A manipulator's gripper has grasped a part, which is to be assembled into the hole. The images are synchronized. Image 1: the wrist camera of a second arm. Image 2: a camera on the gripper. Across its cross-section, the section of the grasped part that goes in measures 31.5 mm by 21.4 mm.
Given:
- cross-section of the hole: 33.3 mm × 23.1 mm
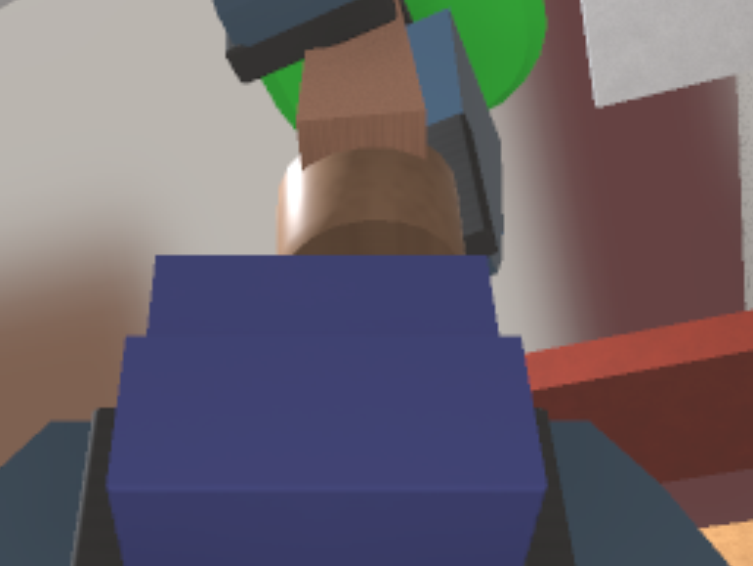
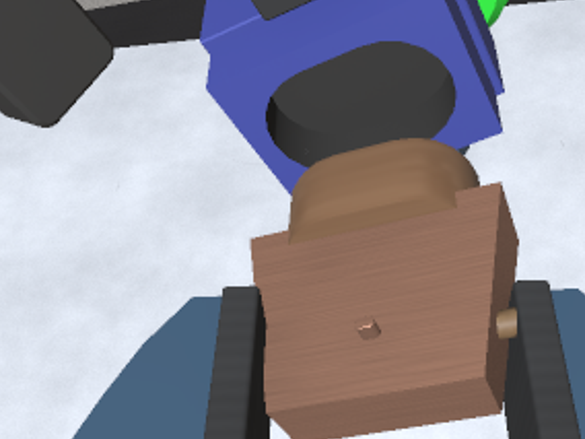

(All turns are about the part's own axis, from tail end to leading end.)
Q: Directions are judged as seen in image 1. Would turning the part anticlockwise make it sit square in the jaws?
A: Yes
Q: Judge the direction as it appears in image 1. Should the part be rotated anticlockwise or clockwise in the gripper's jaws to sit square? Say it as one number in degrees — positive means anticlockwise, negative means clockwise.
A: 19
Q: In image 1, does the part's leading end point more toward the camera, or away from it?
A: Toward
